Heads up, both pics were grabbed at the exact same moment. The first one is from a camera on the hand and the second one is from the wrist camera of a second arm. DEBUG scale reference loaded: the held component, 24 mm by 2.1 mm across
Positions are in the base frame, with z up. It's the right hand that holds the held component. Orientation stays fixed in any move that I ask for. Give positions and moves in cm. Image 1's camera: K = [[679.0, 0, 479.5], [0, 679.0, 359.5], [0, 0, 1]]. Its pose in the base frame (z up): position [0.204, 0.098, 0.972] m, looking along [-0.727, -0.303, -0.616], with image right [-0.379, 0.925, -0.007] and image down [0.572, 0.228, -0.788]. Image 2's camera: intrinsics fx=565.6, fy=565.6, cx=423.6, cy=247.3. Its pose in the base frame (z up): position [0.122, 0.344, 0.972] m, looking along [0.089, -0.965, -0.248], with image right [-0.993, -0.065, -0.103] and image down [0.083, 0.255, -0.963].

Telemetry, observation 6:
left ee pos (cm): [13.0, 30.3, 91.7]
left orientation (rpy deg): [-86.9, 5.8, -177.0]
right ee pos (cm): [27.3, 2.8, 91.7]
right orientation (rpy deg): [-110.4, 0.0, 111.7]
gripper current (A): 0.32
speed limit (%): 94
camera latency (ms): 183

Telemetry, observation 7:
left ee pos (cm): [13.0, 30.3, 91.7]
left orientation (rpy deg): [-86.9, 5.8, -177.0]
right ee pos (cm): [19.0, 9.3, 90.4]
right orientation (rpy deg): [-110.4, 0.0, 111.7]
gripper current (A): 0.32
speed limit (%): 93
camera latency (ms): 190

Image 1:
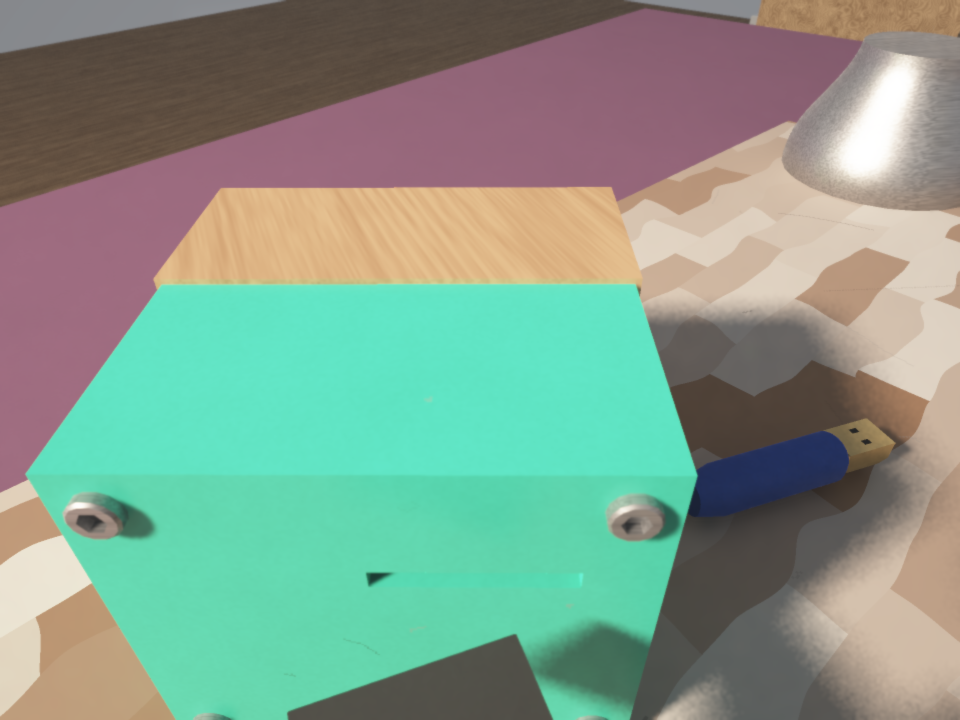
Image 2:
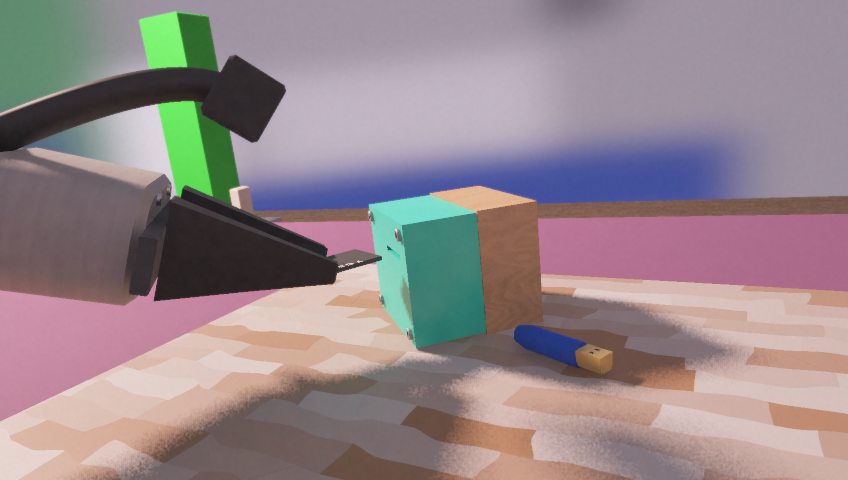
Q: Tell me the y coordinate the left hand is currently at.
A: 30.3
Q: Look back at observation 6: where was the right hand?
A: [27.3, 2.8, 91.7]
